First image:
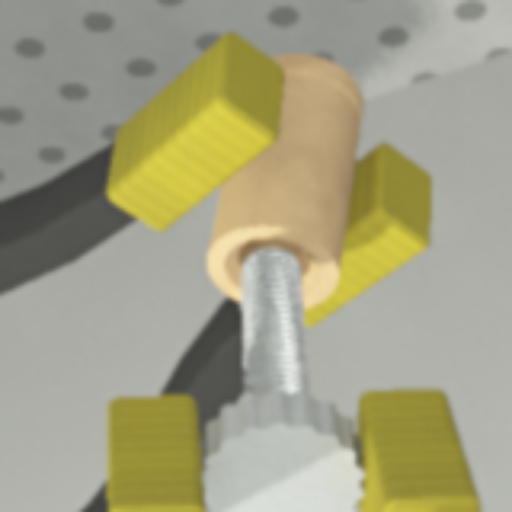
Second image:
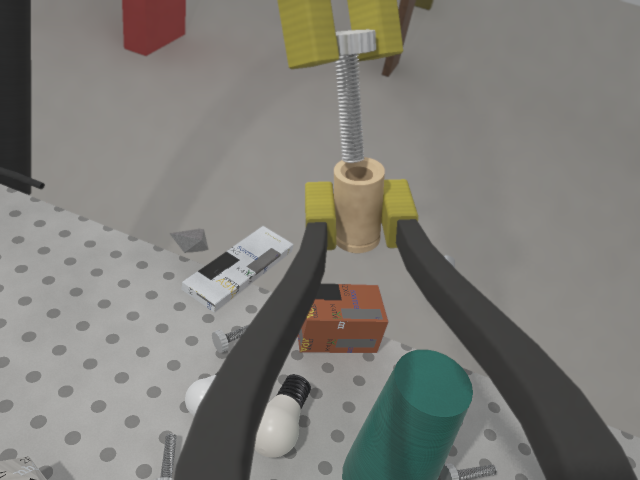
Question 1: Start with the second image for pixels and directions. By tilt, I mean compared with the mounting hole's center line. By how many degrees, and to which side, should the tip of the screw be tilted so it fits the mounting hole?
5° to the left
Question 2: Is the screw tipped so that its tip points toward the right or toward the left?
Its tip points toward the right.
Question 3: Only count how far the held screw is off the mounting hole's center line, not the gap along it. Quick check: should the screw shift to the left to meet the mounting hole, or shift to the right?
It should shift to the right.
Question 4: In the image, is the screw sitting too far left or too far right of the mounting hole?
Left
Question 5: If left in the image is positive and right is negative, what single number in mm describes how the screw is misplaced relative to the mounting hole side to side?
+2 mm
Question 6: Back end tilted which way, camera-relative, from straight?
Away from the camera.
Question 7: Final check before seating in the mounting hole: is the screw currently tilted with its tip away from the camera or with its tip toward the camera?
It is tilted with its tip 17° toward the camera.
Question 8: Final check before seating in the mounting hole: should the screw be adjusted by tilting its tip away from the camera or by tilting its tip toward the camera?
It should be adjusted by tilting its tip 17° away from the camera.
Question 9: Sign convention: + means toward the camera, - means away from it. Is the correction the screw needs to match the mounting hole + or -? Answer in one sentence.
The correction is +.
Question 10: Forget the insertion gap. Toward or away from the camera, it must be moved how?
Toward the camera
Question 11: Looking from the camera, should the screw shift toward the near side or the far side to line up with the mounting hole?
Near side
